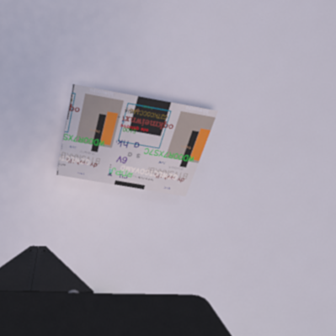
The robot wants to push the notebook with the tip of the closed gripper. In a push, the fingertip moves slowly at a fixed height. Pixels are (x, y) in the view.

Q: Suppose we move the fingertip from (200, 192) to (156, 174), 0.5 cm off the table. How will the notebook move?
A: It slides, and turns clockwise by about 5° (seen from above).

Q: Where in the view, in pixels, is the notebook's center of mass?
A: (132, 143)
